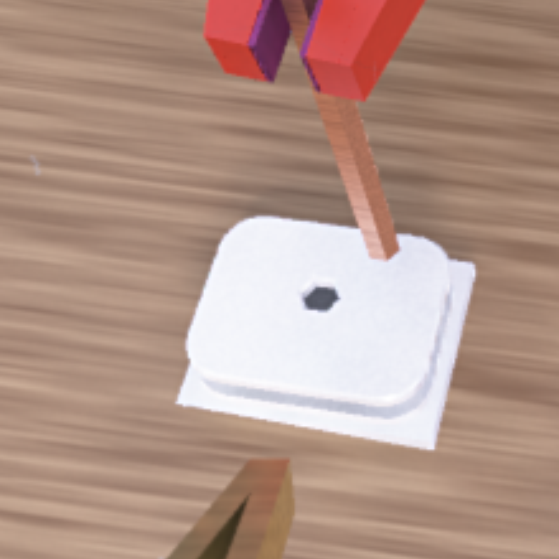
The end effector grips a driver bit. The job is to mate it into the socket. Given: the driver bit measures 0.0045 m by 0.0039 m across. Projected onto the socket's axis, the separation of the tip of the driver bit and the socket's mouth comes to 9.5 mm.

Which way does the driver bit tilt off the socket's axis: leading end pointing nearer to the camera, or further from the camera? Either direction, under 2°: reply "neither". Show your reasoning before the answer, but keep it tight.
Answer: Leading end at [383, 248]
30 mm back along its center line: [331, 87]
If it were straight, that would be at [347, 88]
The difference has a component of 5.3 px further from the camera
At about 7.35 px/mm, that's 5.3 / 7.35 = 0.7 mm
Its back end leans asin(0.7 / 30) = 1° that way, so its leading end points nearer to the camera
Final answer: neither

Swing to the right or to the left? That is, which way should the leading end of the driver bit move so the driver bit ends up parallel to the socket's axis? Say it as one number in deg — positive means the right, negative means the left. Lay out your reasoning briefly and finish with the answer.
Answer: Leading end at [383, 248]
30 mm back along its center line: [331, 87]
If it were straight, that would be at [347, 88]
The difference has a component of 14.8 px to the left
At about 9.62 px/mm, that's 14.8 / 9.62 = 1.5 mm
Its back end leans asin(1.5 / 30) = 3° that way, so its leading end points to the right
Final answer: -3

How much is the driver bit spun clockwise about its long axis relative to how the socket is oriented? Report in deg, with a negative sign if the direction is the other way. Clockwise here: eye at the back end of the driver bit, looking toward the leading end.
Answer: 5

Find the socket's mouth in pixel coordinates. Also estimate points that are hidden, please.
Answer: [319, 294]

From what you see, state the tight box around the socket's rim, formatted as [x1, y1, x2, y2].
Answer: [301, 279, 338, 309]

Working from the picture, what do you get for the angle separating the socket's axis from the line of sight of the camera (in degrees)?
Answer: 33°

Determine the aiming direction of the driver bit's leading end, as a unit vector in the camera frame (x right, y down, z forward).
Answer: [0.08, 0.50, 0.86]

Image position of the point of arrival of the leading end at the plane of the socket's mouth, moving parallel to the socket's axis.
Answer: [392, 288]
